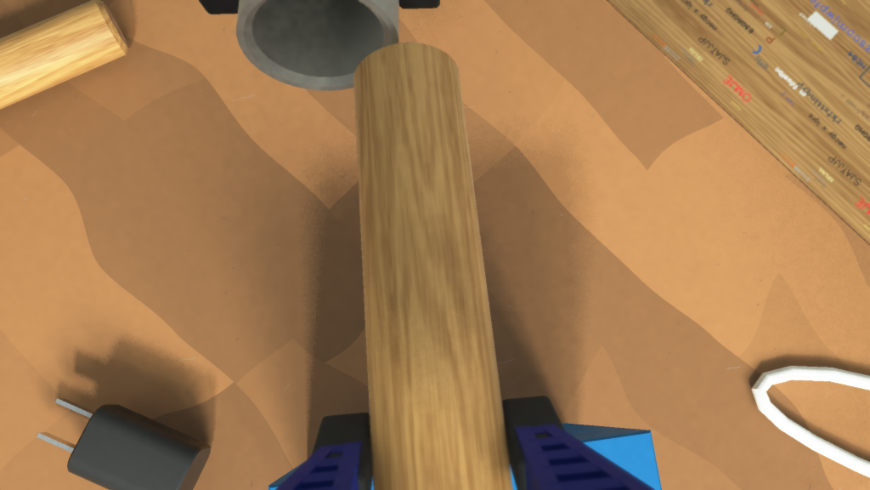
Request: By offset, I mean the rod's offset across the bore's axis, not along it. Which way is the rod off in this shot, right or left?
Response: It's off to the right.
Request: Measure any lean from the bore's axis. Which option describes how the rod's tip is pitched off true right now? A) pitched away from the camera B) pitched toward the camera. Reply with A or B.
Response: A
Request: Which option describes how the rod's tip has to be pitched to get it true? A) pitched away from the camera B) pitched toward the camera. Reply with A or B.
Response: B
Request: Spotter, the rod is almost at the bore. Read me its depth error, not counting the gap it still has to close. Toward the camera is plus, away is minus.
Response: -3.5 mm
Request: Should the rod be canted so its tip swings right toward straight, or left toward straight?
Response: Right
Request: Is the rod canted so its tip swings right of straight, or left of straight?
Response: Left
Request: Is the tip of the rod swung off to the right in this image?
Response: No.
